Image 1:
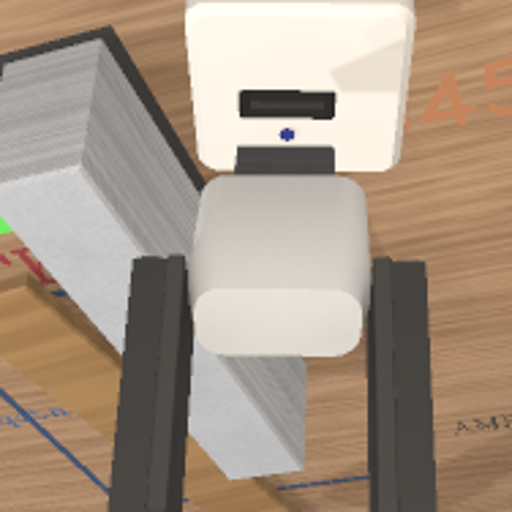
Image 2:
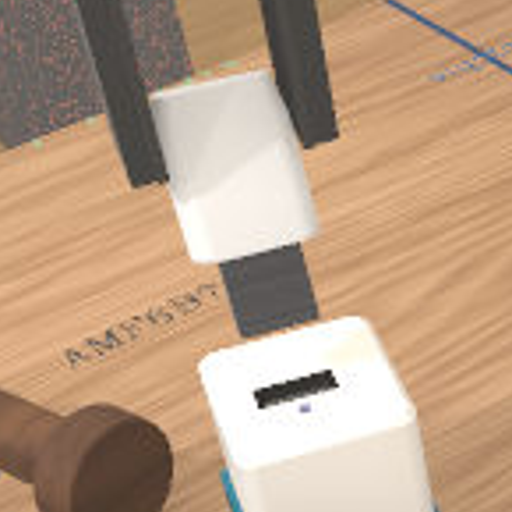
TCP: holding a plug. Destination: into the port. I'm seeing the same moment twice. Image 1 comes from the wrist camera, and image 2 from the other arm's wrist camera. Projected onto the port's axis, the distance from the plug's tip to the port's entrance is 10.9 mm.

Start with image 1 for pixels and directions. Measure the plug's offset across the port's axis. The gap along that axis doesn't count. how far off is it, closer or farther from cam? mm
closer, 1 mm
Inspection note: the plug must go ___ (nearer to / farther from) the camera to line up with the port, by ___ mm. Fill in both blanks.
Farther from, 1 mm
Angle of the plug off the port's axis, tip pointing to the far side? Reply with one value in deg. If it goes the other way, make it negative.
21
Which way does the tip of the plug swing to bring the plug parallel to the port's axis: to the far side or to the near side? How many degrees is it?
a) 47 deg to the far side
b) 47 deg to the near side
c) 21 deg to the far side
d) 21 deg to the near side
d
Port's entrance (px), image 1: (287, 104)
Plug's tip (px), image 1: (285, 161)
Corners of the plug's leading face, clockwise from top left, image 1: (237, 144), (334, 145), (333, 178), (238, 176)
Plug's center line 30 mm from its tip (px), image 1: (279, 295)
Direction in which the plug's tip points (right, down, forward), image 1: [0.03, -0.59, 0.81]
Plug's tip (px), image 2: (279, 326)
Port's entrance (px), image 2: (295, 389)
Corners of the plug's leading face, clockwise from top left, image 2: (238, 333), (316, 312), (321, 318), (242, 340)
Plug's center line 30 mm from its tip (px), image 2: (220, 120)
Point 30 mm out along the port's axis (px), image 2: (253, 218)
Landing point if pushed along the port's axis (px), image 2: (294, 384)
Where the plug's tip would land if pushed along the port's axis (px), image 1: (287, 98)
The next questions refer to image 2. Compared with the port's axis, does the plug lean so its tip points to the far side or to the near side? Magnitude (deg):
Near side, 21 deg
